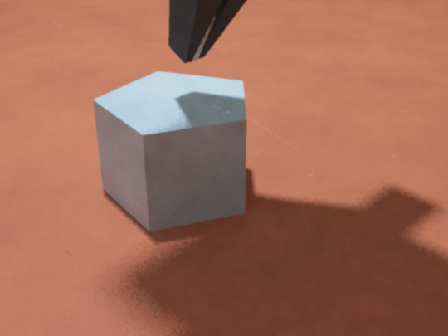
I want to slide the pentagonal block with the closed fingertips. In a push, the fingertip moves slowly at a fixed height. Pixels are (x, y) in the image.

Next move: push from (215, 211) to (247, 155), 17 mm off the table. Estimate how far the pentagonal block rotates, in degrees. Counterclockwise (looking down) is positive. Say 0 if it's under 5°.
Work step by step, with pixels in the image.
In the image, it goes mostly up.
The center of mass is at (178, 145). Projected to the push's height, it's at (179, 151).
The push's line passes right of the center of mass.
Pushing up, right of the center of mass, turns it counterclockwise.
Answer: 29
